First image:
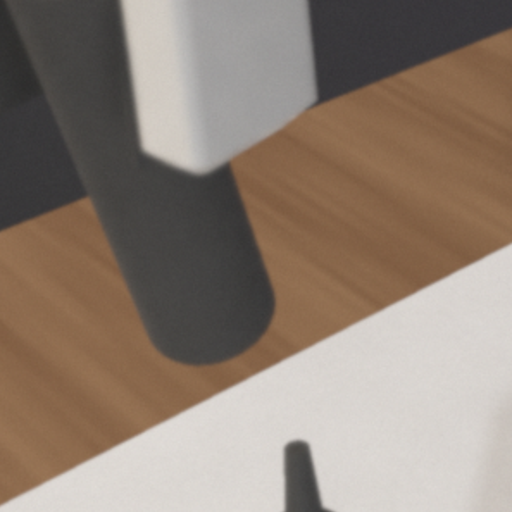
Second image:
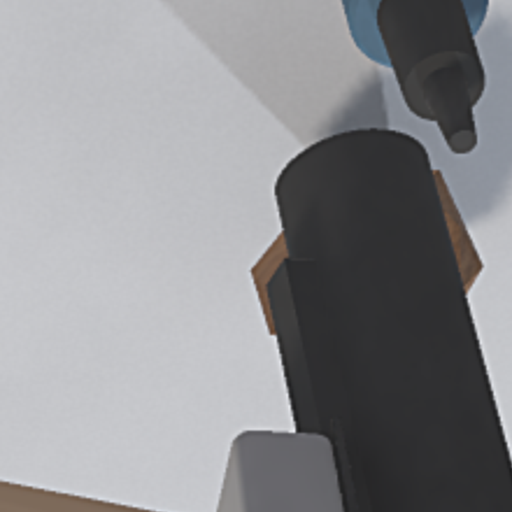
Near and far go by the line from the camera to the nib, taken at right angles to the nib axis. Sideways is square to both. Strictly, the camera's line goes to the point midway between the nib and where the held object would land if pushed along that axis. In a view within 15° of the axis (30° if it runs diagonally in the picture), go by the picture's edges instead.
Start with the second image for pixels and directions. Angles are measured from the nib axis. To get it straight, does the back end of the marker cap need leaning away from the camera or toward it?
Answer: Toward the camera
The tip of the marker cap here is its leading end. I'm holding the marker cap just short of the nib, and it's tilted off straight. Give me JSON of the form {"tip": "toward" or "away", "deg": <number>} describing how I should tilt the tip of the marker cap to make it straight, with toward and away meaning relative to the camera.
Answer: {"tip": "away", "deg": 21}
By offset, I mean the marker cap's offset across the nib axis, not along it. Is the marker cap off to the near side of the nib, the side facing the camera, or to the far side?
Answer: near
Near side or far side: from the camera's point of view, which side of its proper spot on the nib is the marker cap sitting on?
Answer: Near side
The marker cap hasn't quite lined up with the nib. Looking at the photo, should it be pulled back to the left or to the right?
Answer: It should be pulled back to the right.
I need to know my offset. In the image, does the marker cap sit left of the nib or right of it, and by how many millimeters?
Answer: Left of it, 8.9 mm
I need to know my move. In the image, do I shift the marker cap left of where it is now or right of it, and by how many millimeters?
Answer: Right of it, 8.9 mm
